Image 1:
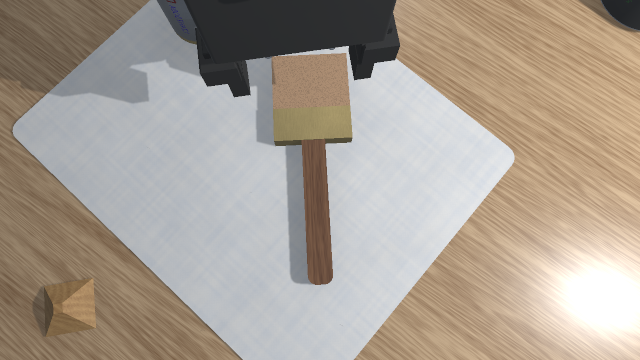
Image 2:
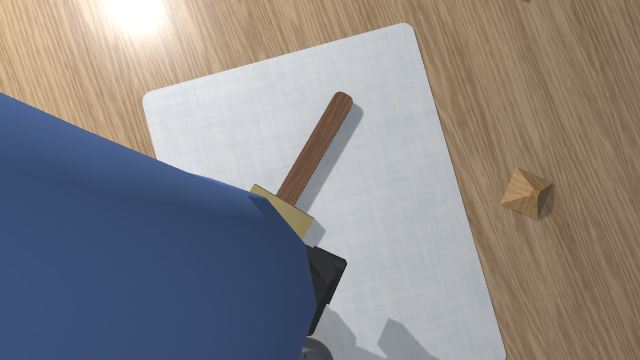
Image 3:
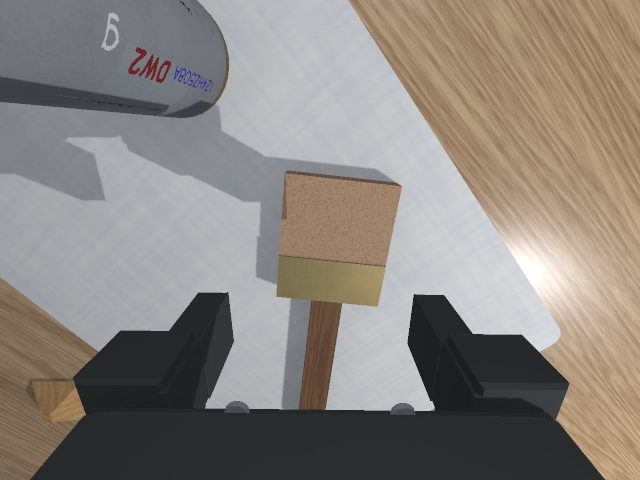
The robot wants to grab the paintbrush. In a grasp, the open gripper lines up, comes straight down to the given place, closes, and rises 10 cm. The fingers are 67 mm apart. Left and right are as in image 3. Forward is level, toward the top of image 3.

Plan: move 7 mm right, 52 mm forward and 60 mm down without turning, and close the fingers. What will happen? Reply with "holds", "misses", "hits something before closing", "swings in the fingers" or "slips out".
slips out
